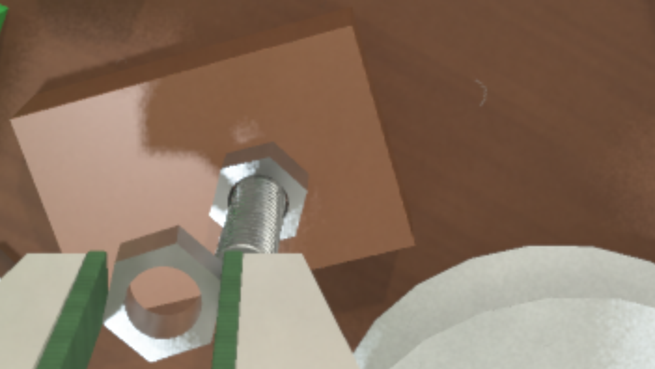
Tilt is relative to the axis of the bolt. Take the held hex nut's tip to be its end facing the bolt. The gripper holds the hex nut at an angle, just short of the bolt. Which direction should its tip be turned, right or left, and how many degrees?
Right, 5.4 degrees

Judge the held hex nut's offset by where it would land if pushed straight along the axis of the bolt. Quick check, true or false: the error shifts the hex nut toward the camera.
False

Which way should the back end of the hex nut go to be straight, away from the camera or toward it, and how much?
Away from the camera, 8.4 degrees.

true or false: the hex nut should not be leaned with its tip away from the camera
true

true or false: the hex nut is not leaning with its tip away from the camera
false

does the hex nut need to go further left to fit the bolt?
no

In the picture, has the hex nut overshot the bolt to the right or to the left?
It has overshot to the left.
